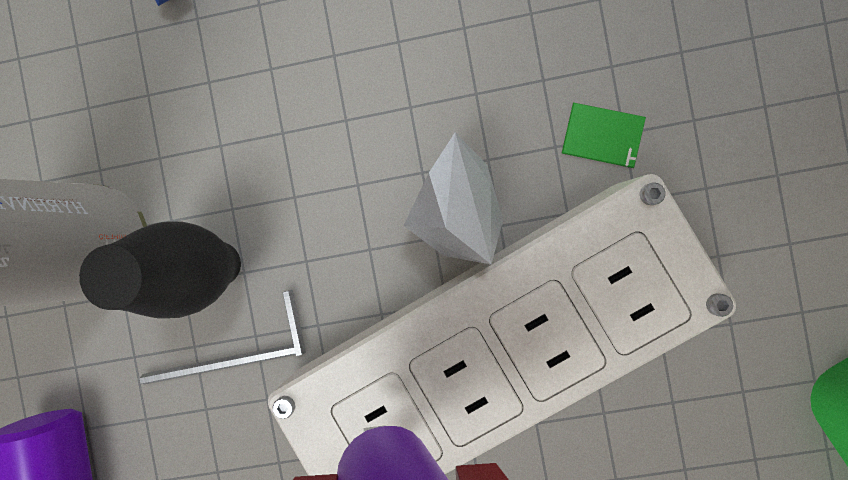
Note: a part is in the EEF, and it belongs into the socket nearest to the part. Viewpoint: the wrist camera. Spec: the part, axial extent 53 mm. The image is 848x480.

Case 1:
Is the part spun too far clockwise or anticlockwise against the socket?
clockwise

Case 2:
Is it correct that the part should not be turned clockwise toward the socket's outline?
Yes

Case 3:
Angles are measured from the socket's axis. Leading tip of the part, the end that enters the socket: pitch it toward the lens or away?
Toward the lens

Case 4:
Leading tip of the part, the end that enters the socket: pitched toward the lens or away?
Away

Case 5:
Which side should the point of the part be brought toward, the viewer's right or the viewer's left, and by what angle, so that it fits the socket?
The viewer's right, 13°

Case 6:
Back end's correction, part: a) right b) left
b

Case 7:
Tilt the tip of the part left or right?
Right

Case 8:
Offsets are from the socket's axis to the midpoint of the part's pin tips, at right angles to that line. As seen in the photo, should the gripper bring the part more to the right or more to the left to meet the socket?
It should bring it more to the right.

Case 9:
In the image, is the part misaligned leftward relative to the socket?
Yes

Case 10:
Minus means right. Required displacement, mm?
-1.2 mm
